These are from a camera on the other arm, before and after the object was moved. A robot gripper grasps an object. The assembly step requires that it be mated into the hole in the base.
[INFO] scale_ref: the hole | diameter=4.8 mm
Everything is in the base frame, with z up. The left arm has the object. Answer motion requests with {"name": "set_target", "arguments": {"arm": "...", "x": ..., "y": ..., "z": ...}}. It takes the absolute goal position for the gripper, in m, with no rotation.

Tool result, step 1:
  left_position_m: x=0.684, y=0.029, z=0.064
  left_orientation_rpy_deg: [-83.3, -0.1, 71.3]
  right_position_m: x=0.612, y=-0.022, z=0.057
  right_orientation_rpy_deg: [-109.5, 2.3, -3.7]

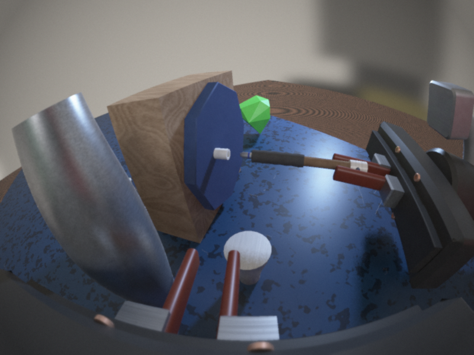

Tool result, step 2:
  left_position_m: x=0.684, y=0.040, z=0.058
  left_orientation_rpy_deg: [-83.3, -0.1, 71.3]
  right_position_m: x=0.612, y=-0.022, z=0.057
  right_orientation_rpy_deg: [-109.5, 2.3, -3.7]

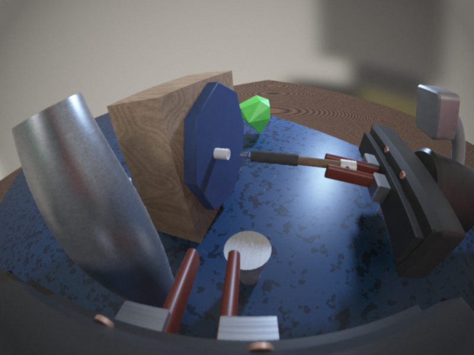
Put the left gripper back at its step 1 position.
{"name": "set_target", "arguments": {"arm": "left", "x": 0.684, "y": 0.029, "z": 0.064}}
